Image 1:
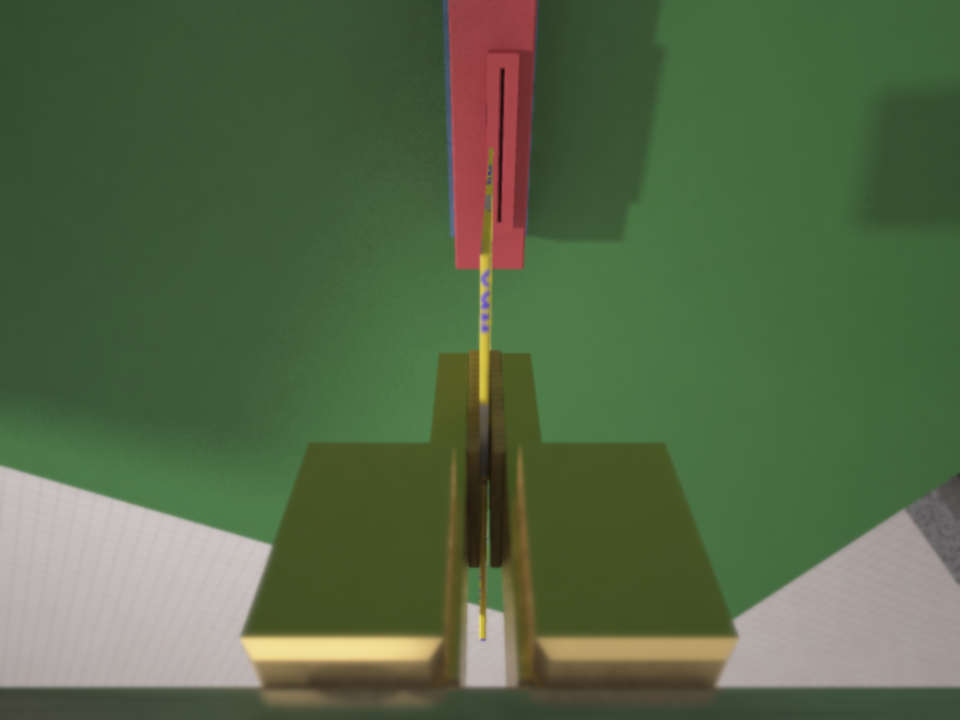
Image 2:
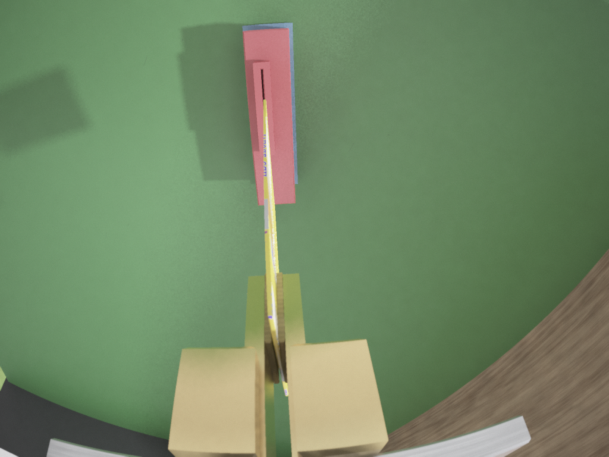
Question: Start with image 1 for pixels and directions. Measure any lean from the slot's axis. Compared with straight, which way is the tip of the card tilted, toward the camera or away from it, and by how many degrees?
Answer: Away from the camera, 11°
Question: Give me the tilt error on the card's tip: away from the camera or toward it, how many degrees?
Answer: Away from the camera, 11°
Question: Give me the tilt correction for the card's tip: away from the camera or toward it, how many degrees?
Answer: Toward the camera, 11°
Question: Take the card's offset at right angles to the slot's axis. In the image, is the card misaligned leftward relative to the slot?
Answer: Yes
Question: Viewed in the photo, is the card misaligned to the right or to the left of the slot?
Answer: Left
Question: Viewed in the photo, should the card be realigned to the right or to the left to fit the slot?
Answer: Right
